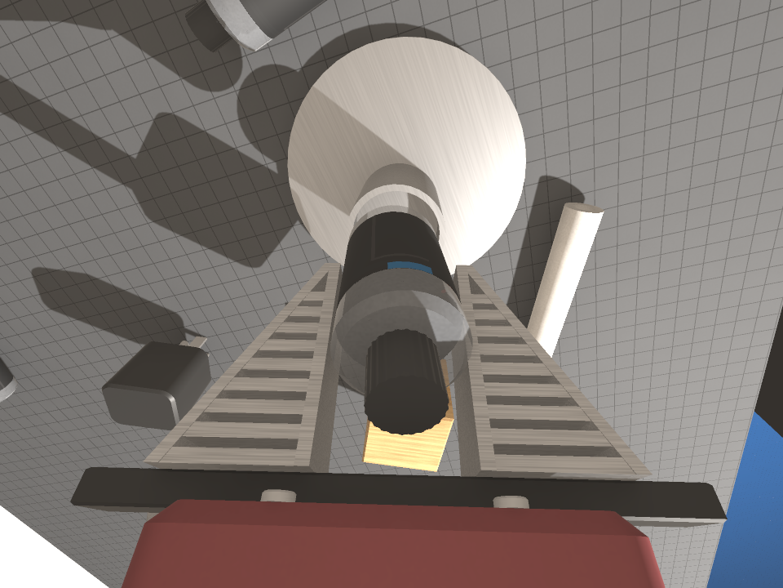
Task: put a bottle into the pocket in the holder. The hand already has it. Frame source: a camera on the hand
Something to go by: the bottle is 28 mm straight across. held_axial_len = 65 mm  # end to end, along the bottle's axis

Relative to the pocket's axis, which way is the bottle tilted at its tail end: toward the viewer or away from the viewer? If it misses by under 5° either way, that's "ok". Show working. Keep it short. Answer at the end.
If it were straight, the bottle would be seen about 22° from end-on
It's seen about 24° from end-on
Its tail end leans 24 - 22 = 2° away from the viewer, so its leading end points toward the viewer
So: ok
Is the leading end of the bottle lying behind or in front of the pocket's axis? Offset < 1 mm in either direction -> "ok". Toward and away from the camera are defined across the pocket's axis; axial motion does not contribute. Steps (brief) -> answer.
Leading end at (392, 246), pocket at (396, 234)
Gap along the axis ≈ 22.3 mm
Pushed straight in, it lands at (395, 223)
Its miss has a component of 10.6 px toward the viewer
Scale that way ≈ 2.57 px/mm
Offset = 10.6 / 2.57 = 4.1 mm
So: In front
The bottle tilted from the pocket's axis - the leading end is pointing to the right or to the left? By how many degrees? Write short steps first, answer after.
Leading end at (392, 246)
50 mm back along its center line: (401, 347)
If it were straight, that would be at (382, 341)
The difference has a component of 19.8 px to the right
At about 5.03 px/mm, that's 19.8 / 5.03 = 3.9 mm
Its tail end leans asin(3.9 / 50) = 4° that way, so its leading end points to the left
So: 4° left
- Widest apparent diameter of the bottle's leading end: 75 px
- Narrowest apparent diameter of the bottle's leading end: 69 px
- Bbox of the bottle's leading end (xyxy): [354, 209, 430, 279]
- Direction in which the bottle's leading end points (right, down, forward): [-0.03, -0.51, 0.86]
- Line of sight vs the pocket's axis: 20°
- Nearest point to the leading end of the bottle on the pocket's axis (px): (393, 258)
